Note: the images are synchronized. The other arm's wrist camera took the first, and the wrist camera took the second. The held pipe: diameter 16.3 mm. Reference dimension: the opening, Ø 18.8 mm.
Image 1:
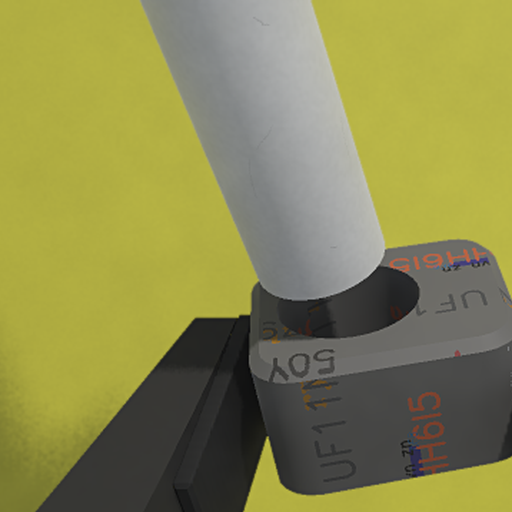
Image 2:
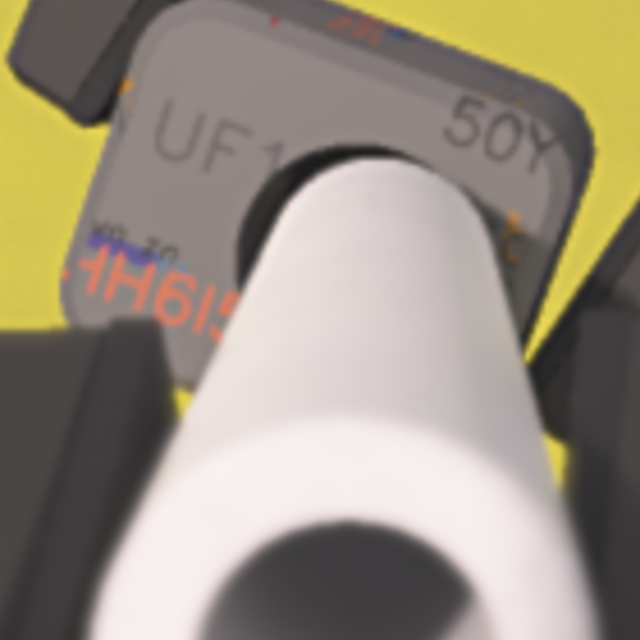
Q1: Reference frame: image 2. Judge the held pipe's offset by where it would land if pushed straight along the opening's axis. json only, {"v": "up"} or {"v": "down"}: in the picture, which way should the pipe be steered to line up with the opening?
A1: {"v": "down"}
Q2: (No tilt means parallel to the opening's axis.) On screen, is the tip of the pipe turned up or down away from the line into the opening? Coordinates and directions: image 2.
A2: down
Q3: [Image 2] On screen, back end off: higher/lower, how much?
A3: Higher, 4°
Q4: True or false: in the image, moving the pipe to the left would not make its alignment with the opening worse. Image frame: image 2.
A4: True
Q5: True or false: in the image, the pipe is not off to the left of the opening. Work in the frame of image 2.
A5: True
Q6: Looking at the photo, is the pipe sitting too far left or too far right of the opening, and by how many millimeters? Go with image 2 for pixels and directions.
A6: Too far right, 3 mm
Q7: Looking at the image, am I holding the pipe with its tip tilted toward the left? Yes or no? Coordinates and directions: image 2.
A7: Yes
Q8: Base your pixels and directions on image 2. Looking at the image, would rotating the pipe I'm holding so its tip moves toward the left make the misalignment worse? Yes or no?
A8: Yes
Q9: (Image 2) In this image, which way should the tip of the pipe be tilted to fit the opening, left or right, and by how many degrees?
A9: Right, 9 degrees
